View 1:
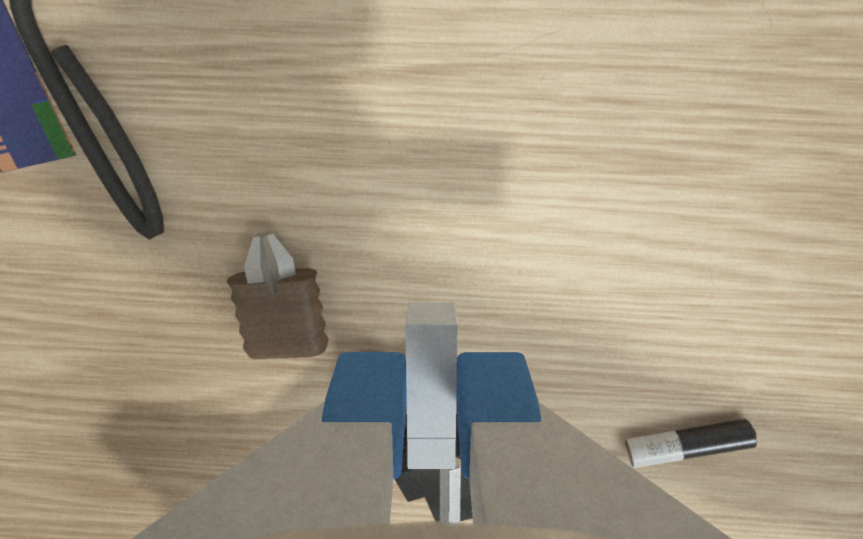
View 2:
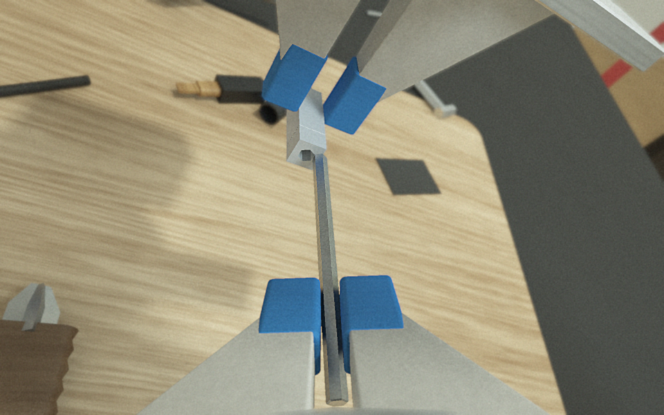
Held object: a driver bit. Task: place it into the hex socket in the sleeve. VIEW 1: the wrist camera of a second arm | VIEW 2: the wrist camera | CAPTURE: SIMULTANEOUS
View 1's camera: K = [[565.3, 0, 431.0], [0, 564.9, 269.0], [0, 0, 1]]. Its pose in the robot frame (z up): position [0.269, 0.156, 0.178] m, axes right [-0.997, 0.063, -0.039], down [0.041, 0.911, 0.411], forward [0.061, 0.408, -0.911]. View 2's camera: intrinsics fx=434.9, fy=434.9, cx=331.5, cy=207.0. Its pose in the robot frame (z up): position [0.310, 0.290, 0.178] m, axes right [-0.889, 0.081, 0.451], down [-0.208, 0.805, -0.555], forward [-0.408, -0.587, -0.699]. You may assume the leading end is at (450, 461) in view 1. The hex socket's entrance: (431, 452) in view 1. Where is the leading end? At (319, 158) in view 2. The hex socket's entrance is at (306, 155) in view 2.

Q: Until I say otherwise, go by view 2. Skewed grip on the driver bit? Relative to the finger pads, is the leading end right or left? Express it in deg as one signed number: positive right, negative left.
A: -2.1

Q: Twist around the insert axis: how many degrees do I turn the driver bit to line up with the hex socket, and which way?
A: 6.9°, clockwise

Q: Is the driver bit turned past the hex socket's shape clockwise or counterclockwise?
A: counterclockwise
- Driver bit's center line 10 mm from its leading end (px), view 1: (450, 513)
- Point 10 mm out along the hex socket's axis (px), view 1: (431, 503)
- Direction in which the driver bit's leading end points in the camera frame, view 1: [0.00, -0.94, -0.33]
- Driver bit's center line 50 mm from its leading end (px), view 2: (334, 361)
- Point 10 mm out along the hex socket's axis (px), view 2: (307, 184)
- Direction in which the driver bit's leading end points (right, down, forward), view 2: [-0.07, -0.74, 0.67]
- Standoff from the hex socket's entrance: 1 mm
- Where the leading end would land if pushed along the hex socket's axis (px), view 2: (319, 156)
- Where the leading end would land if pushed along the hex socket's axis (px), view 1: (450, 457)

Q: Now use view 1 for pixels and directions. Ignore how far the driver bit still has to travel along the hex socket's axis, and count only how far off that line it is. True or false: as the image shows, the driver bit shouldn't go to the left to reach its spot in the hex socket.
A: False

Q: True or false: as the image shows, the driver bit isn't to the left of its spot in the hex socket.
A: True
